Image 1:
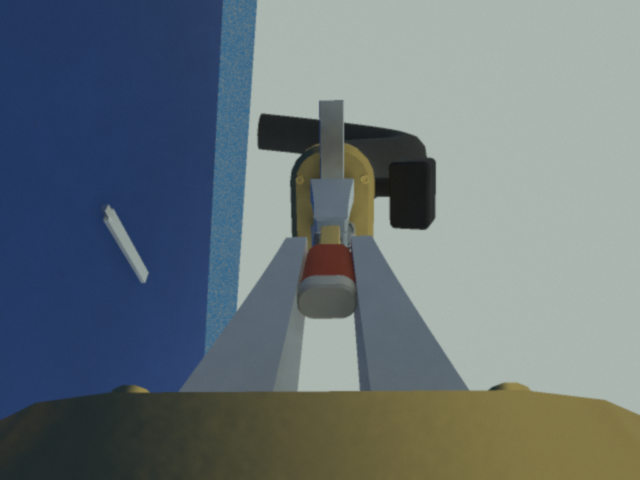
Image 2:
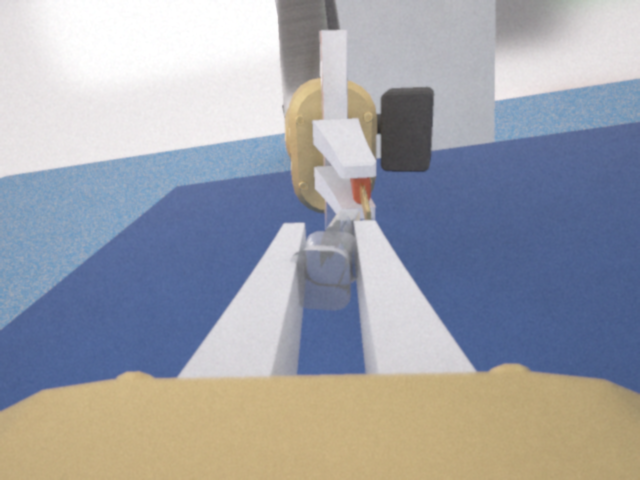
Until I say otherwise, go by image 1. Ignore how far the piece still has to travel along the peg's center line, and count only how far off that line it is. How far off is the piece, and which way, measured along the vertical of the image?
5.7 mm toward the bottom
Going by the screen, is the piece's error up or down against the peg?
The error is down on the screen.
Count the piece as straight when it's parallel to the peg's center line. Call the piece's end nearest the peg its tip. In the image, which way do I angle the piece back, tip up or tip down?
Tip down
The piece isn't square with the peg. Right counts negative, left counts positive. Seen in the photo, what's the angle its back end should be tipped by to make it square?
7°
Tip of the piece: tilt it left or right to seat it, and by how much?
Right by 7°
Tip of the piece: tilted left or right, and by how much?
Left by 7°
